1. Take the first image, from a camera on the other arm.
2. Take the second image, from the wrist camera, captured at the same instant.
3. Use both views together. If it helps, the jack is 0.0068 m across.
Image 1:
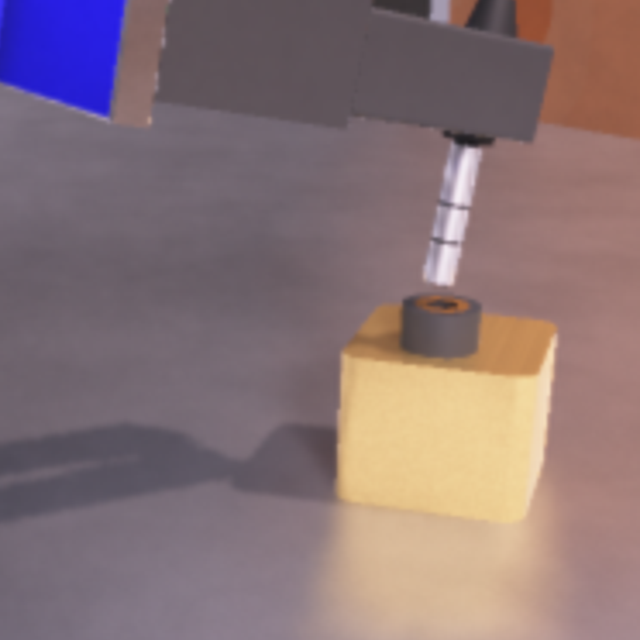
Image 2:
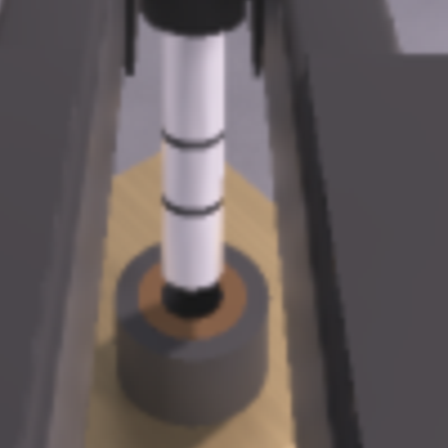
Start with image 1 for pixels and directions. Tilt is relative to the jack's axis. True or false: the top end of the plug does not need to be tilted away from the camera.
True
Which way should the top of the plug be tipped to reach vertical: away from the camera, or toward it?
toward
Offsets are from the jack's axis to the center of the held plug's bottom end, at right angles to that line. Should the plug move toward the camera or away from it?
away
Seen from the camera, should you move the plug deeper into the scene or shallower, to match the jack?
Deeper
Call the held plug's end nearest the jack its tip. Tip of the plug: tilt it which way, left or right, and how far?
8° to the right
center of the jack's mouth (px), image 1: [442, 304]
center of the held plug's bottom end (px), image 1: [436, 285]
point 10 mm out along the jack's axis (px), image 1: [445, 257]
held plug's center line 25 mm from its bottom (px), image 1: [462, 165]
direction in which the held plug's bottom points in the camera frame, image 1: [-0.19, 0.94, 0.28]
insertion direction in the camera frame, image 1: [-0.05, 0.92, 0.38]
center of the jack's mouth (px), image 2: [192, 295]
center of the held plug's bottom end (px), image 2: [191, 277]
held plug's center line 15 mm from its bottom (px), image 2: [192, 147]
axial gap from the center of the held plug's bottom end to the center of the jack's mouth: 4.3 mm
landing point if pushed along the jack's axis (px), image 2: [191, 308]
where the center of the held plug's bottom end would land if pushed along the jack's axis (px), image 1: [435, 305]
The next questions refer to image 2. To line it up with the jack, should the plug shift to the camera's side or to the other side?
the other side
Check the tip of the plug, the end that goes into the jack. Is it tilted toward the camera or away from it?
Toward the camera
